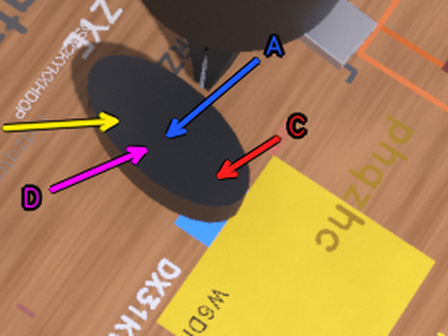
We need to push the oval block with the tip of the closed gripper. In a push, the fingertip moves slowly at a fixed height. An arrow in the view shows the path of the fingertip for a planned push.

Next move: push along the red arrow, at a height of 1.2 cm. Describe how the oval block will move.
It slides, and turns clockwise by about 20° (seen from above).
